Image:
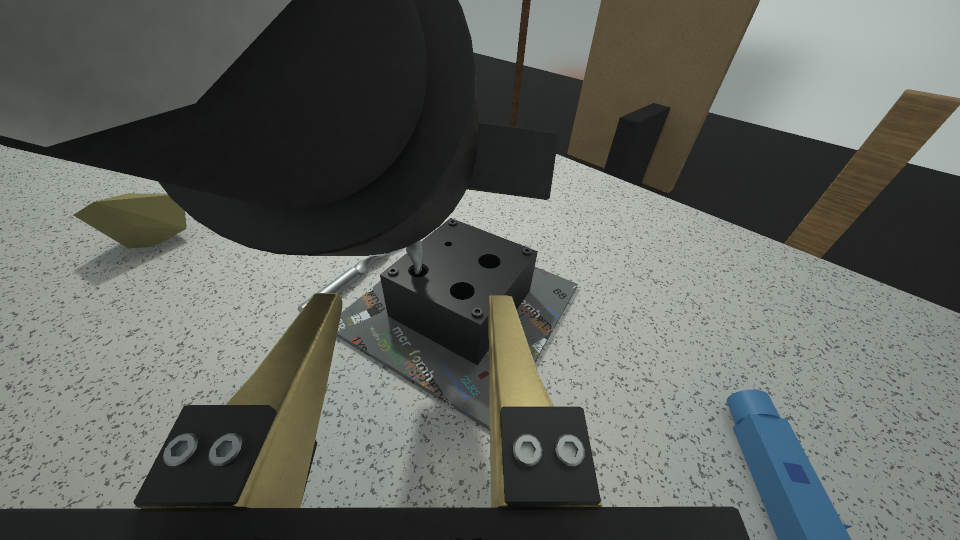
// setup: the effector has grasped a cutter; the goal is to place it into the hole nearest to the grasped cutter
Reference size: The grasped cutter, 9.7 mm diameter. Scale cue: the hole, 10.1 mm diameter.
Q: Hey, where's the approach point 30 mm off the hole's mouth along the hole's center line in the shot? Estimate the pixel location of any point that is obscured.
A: [414, 228]
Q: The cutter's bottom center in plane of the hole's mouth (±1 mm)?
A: Yes
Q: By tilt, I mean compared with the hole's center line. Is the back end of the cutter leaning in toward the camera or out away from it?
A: away
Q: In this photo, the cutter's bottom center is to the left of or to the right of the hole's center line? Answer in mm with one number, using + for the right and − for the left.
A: 0.0
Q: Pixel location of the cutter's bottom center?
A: [418, 269]
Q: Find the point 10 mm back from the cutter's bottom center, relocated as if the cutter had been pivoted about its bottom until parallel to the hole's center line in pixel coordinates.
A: [417, 256]
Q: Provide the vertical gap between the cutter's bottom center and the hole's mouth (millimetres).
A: 0.7
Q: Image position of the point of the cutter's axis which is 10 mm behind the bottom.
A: [415, 255]
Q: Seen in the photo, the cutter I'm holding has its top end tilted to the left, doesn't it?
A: Yes
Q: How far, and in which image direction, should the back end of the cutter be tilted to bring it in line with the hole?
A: 4° to the right
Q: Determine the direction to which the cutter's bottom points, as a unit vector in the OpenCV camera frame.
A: [0.05, 0.81, 0.59]
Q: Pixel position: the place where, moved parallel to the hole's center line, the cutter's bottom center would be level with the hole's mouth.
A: [418, 270]
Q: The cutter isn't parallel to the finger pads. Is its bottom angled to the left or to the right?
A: Right
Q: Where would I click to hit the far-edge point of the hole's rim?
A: [418, 264]
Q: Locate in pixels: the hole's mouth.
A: [418, 270]
